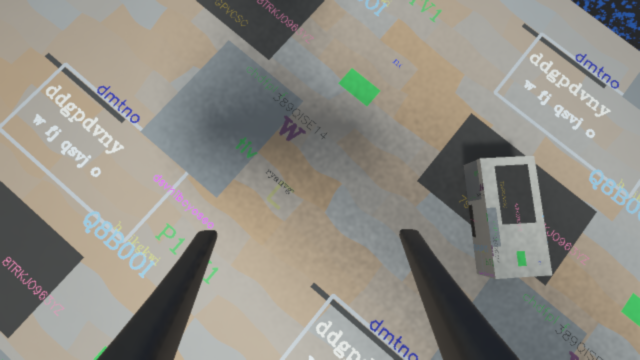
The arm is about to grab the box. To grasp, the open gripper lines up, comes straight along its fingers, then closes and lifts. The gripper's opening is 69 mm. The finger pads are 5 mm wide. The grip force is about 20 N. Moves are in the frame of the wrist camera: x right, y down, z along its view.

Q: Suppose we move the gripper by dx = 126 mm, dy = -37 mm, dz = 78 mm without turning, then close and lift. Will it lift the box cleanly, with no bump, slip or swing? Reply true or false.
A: false
